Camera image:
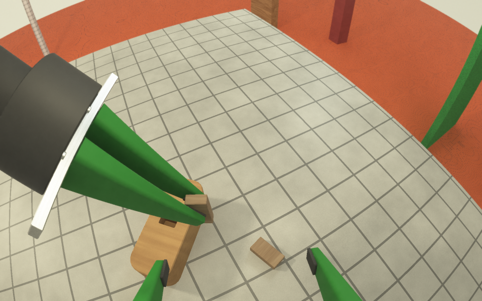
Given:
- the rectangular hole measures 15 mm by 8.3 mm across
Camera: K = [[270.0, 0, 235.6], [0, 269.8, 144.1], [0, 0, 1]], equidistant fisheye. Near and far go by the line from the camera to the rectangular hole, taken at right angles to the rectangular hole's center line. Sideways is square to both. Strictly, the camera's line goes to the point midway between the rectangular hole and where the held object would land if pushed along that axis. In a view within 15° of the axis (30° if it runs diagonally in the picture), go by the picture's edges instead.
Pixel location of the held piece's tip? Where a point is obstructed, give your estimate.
[203, 218]

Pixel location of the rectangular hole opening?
[168, 221]

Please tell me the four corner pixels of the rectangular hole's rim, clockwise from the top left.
[162, 214], [178, 219], [174, 228], [158, 222]

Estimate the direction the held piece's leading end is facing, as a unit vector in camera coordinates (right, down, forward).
[0.08, 0.67, 0.74]

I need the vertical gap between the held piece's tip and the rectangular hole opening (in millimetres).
26 mm

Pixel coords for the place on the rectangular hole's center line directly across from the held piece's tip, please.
[160, 206]

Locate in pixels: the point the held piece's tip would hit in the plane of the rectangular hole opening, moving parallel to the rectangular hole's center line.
[207, 232]

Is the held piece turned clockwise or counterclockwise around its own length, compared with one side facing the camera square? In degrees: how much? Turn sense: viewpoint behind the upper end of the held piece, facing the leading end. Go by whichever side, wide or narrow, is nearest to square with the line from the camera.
Clockwise, 24 degrees

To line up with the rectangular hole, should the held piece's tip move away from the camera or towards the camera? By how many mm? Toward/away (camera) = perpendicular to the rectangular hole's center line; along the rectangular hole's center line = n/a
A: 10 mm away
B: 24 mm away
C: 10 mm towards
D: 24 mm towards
B

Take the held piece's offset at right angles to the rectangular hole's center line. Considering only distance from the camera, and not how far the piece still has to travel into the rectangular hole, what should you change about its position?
Move it farther from the camera

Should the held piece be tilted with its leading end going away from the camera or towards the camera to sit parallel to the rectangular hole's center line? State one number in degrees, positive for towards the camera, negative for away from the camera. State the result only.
-3

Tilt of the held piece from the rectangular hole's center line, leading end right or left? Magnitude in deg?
Right, 2 degrees

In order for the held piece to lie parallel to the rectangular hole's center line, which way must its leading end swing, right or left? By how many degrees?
Left, 2 degrees

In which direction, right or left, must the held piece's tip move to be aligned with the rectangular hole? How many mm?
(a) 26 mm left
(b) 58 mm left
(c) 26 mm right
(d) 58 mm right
a

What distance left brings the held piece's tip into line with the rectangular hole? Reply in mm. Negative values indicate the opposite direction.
26

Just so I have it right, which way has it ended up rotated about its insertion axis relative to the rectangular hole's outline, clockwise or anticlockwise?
Anticlockwise
